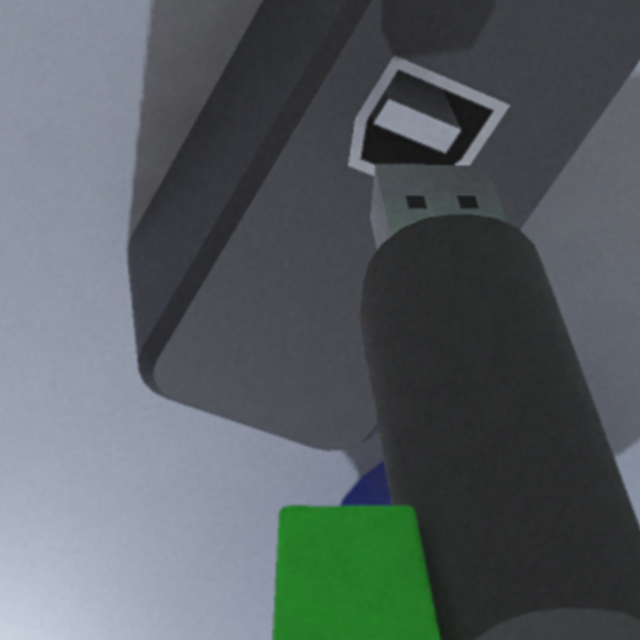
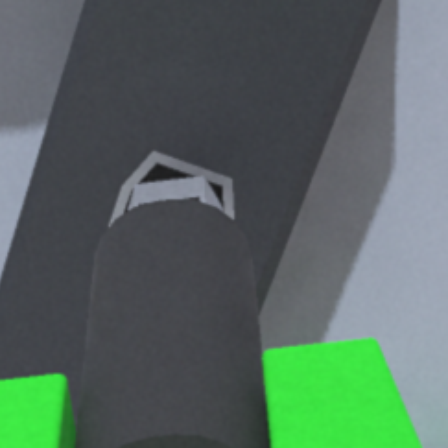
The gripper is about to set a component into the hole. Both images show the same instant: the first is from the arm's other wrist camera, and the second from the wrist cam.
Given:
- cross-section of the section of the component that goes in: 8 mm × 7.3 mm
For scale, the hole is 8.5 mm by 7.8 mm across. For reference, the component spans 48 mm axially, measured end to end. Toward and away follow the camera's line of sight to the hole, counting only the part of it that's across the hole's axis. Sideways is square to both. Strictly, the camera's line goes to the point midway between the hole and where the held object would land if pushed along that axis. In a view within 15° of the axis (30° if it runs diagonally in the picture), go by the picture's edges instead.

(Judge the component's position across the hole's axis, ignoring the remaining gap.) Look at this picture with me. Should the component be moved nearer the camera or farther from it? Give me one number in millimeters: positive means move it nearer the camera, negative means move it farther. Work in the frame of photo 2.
-2.1 mm
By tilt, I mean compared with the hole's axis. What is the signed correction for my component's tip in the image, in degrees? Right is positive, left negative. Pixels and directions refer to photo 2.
5°
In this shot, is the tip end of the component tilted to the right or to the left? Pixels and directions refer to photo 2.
It's tilted to the left.
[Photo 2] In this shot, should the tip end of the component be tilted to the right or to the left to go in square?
It should be tilted to the right.
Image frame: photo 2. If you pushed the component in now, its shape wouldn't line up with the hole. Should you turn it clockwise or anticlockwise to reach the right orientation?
Turn it clockwise.
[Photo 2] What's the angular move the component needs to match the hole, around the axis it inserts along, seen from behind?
26 degrees clockwise
